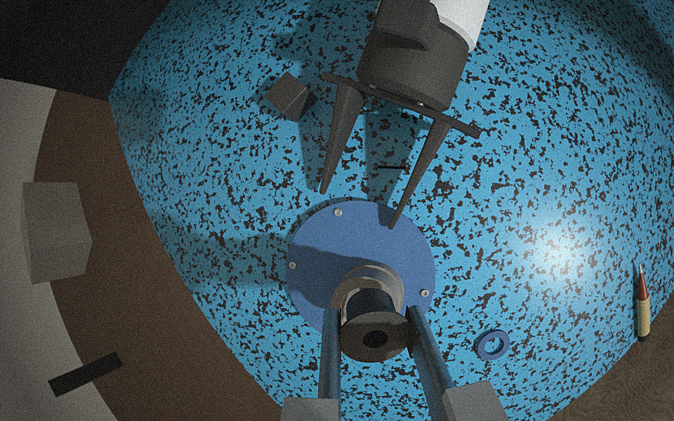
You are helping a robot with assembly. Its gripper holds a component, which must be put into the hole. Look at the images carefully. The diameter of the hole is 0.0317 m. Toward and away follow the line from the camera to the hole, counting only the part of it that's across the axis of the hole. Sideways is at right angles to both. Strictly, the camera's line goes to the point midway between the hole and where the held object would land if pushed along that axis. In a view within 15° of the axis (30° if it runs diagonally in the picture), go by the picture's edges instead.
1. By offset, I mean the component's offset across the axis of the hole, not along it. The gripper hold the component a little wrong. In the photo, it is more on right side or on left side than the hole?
Right side

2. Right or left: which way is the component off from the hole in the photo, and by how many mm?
Right, 3.0 mm

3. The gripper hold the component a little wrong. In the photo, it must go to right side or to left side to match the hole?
Left side

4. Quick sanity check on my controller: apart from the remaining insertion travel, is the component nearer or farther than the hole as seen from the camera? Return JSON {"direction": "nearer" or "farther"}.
{"direction": "nearer"}

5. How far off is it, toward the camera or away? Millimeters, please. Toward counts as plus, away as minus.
+10.8 mm

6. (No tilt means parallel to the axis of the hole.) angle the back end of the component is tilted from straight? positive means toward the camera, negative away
-8°

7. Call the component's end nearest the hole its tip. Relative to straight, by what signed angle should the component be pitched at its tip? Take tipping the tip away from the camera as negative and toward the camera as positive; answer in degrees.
-8°

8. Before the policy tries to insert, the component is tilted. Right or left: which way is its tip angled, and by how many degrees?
Left, 20 degrees
